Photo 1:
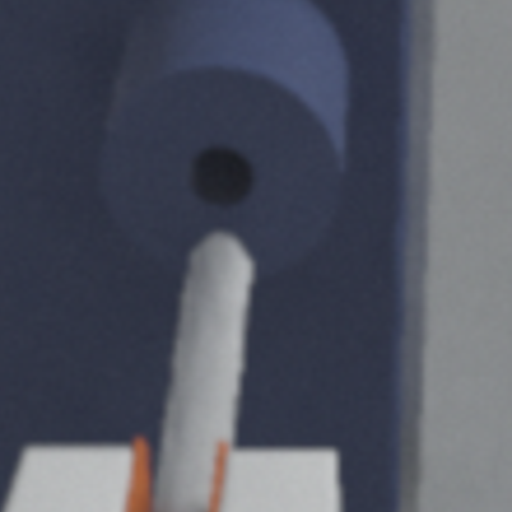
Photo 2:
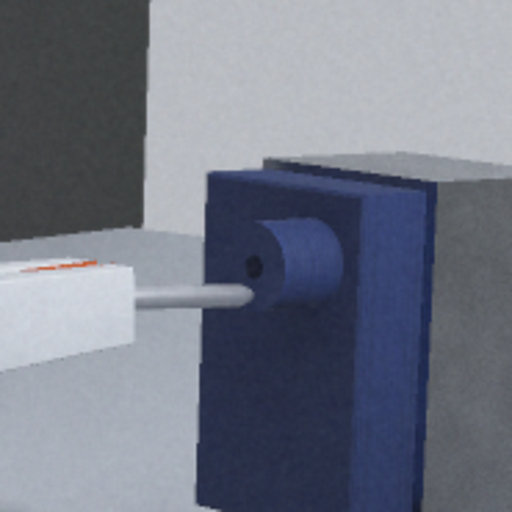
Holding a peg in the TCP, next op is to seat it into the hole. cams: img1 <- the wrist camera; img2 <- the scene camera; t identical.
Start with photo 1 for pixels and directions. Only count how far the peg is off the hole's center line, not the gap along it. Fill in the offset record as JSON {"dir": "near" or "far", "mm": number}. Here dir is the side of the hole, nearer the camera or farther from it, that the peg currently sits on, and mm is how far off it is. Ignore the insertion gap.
{"dir": "far", "mm": 5.7}
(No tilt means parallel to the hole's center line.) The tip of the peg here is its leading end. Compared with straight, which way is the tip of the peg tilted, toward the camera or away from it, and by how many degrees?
Away from the camera, 3.0°
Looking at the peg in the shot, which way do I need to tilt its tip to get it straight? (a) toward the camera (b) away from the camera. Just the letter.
a
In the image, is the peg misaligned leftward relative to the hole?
No
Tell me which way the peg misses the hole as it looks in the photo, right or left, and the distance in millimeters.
Right, 0.8 millimeters
